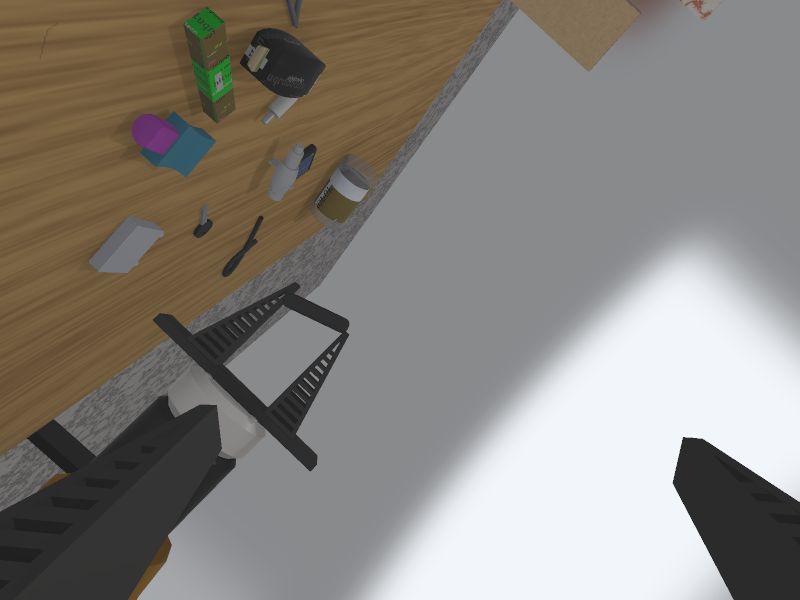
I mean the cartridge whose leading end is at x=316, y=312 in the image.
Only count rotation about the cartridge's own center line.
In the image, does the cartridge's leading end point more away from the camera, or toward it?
toward

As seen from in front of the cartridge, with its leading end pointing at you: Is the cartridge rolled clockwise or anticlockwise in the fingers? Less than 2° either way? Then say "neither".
anticlockwise

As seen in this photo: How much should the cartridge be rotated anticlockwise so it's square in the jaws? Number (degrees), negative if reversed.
-19
